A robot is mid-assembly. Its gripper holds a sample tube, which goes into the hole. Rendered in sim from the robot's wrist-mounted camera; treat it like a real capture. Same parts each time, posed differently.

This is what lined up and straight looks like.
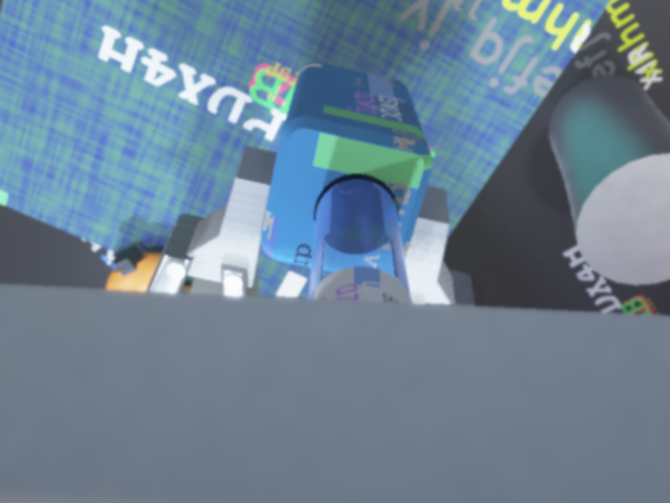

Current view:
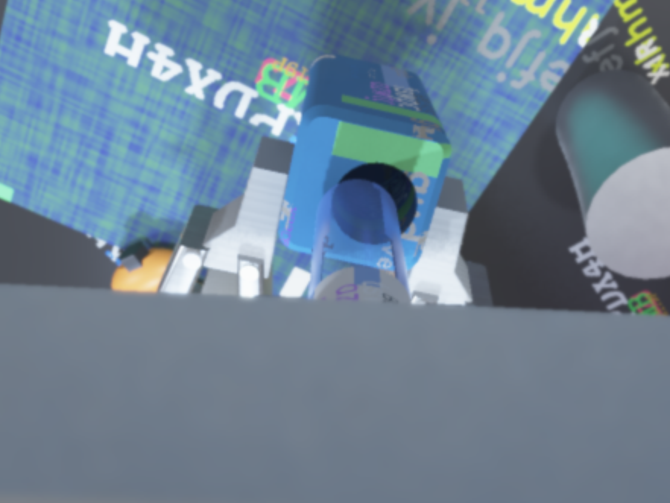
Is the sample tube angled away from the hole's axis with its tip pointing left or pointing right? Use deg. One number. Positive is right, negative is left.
0

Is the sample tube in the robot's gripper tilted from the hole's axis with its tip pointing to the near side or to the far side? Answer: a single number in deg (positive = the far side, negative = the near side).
0
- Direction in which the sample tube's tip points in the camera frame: [0.03, -0.48, 0.88]

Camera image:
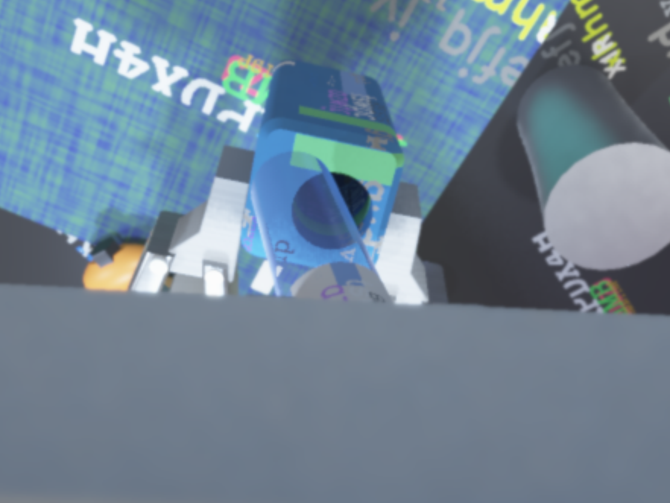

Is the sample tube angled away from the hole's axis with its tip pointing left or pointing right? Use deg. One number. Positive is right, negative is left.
-10

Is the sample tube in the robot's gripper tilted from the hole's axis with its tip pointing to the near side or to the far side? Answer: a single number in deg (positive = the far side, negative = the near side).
-6
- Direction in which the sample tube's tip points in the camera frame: [-0.18, -0.57, 0.80]

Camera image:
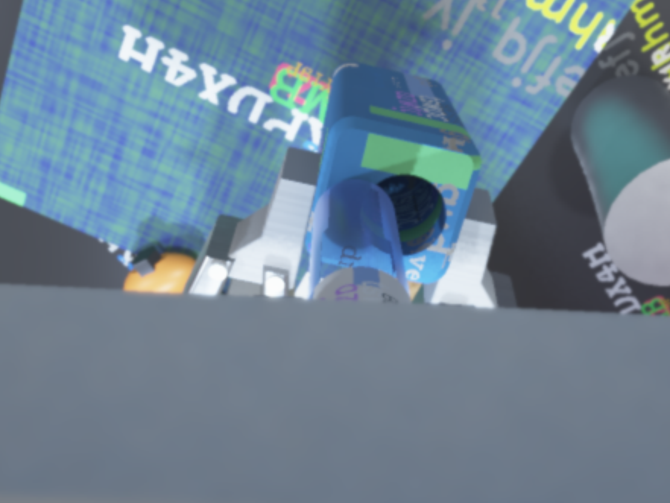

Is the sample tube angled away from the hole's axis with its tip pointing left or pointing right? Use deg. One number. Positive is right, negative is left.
0

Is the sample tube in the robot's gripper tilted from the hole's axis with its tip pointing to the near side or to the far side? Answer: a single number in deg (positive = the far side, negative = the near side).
0
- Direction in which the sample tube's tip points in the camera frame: [0.02, -0.48, 0.88]

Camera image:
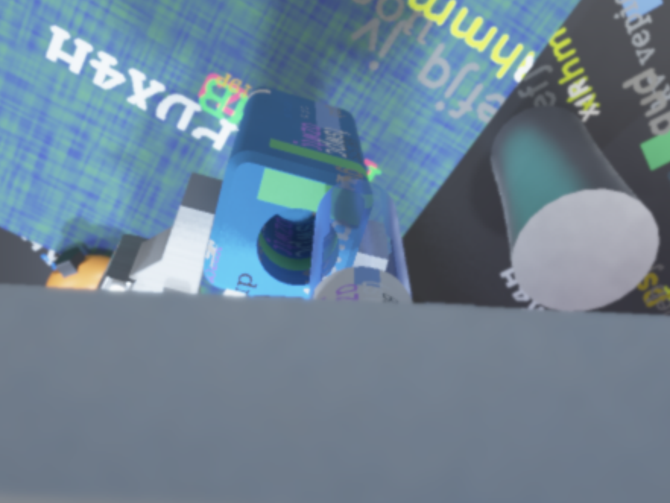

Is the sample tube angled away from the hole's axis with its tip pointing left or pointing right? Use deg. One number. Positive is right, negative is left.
3

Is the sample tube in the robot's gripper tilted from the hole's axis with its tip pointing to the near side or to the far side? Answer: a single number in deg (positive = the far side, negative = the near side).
0
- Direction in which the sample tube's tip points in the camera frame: [0.03, -0.48, 0.88]

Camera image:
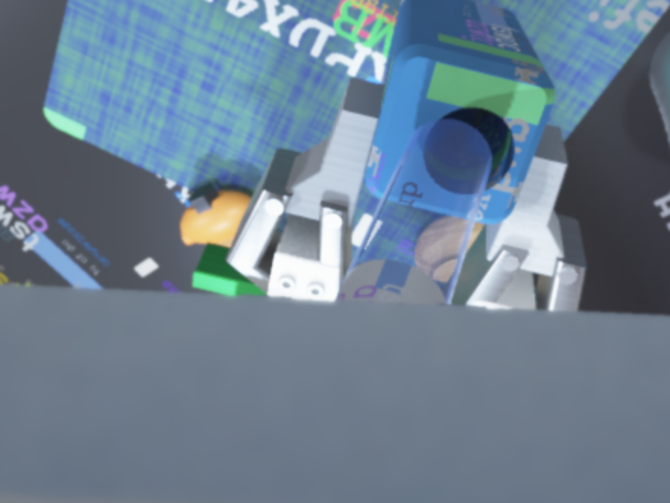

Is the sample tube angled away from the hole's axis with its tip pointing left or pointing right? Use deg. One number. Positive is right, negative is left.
14

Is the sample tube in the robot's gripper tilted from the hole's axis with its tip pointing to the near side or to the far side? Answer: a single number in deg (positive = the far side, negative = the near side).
-8
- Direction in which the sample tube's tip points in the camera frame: [0.31, -0.66, 0.69]

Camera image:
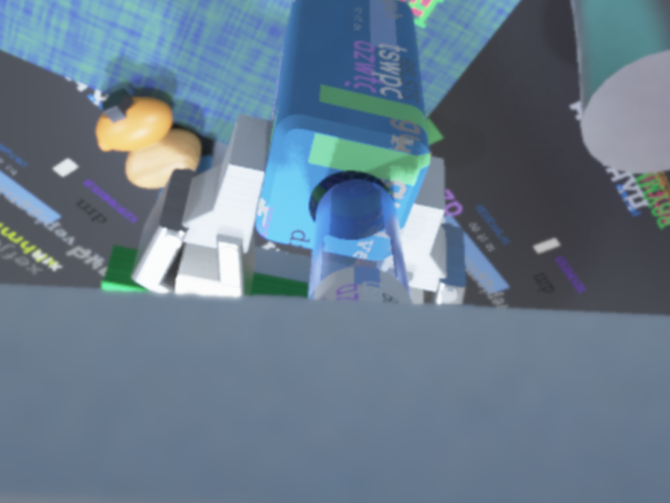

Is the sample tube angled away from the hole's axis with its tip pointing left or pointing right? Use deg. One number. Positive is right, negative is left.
-1

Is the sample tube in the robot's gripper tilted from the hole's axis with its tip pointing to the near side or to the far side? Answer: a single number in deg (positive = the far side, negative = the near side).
18
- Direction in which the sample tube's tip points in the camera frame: [0.03, -0.48, 0.88]

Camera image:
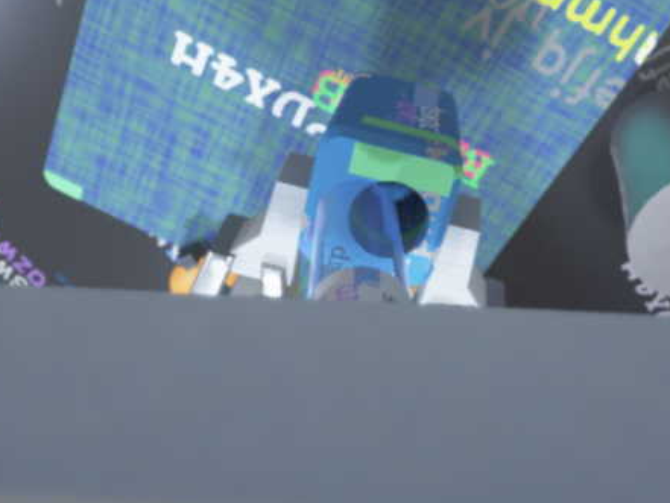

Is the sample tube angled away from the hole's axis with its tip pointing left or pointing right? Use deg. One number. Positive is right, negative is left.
-6
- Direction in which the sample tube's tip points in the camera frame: [0.03, -0.48, 0.88]
